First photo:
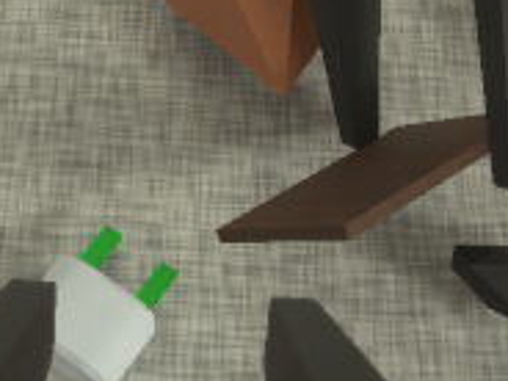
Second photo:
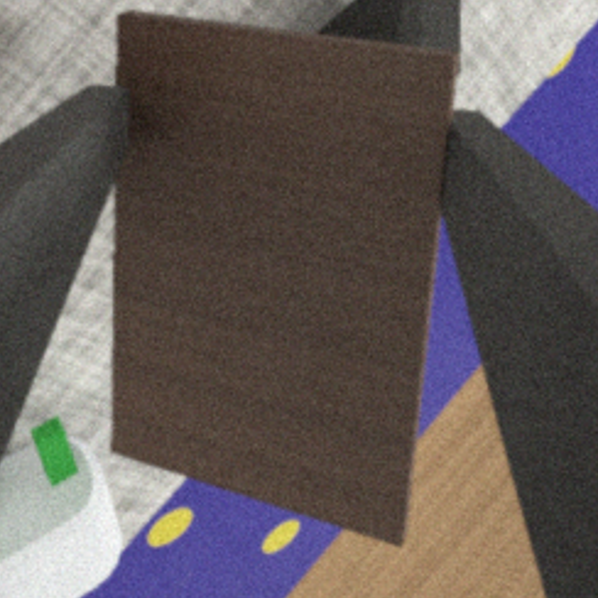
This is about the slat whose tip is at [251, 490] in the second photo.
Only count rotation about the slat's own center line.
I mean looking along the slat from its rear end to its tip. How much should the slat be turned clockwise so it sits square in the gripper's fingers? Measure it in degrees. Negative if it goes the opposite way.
-18
